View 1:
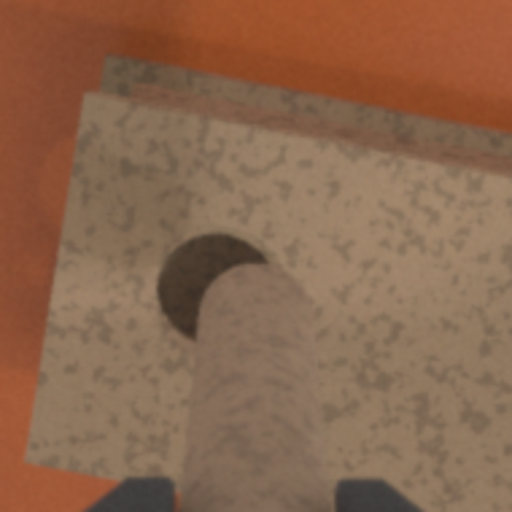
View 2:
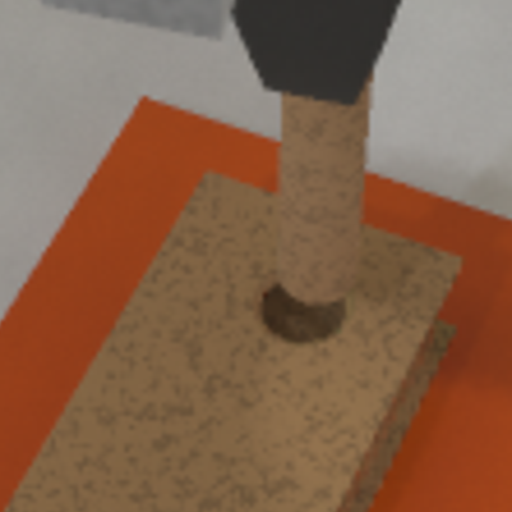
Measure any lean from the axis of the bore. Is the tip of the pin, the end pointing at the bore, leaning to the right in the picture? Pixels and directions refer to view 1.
No

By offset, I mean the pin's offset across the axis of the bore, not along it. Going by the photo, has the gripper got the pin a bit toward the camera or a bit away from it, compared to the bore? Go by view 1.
A bit toward the camera, 3.3 mm.

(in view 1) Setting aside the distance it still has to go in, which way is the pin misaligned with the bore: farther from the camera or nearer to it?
Nearer

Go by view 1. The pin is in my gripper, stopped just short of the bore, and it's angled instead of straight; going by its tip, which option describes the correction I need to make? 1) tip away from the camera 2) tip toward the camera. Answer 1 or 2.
2

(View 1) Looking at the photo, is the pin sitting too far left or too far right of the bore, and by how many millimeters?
Too far right, 3.9 mm

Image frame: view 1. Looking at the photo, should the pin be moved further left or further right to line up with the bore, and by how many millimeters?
Further left, 3.9 mm

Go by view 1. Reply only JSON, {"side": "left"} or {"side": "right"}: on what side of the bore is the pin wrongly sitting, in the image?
{"side": "right"}
